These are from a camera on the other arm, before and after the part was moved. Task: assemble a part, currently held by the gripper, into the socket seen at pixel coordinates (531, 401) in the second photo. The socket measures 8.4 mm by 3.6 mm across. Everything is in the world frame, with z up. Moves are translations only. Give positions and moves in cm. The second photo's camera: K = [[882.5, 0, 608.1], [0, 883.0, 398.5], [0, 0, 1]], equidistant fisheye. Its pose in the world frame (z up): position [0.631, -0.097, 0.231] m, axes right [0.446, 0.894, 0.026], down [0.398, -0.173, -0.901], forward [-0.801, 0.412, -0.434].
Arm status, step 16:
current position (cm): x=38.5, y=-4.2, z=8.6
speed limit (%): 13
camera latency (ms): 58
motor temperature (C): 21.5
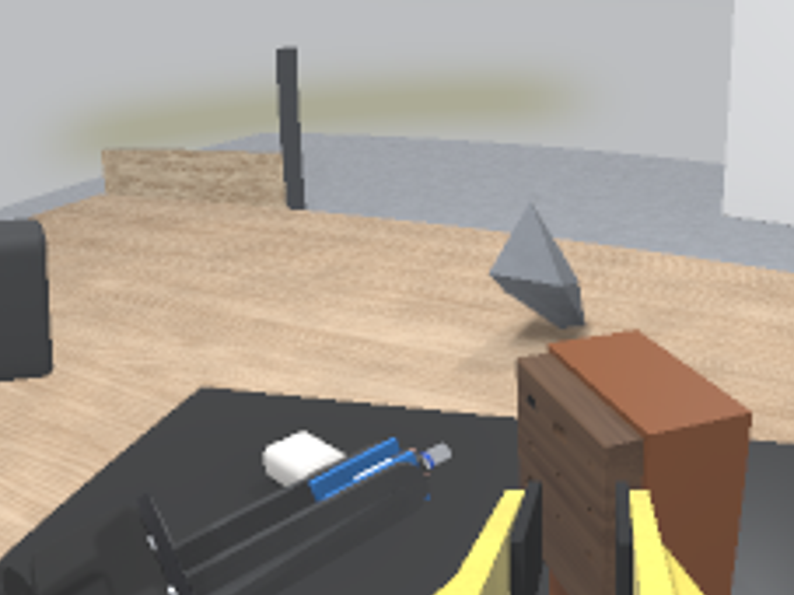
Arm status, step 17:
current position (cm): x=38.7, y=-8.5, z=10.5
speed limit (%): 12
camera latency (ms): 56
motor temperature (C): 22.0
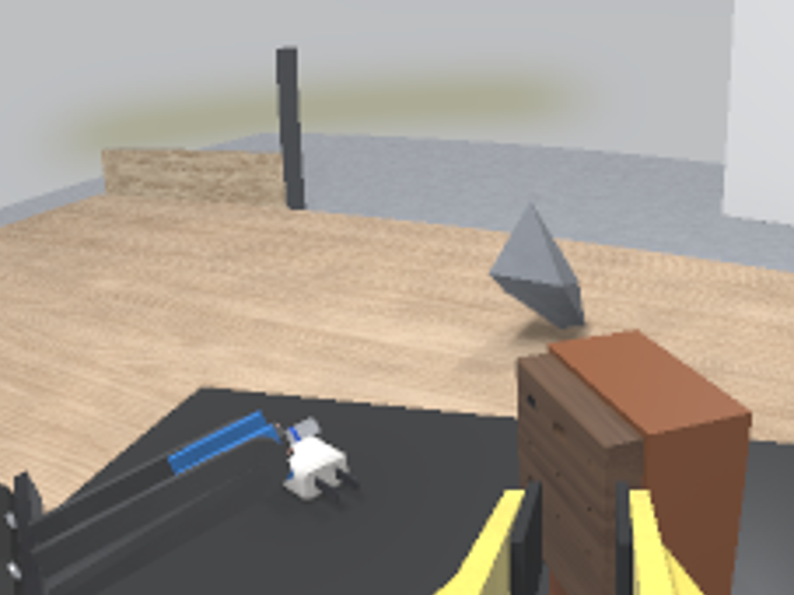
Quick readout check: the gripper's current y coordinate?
-8.5 cm

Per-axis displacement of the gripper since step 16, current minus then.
x=0.2, y=-4.3, z=1.9
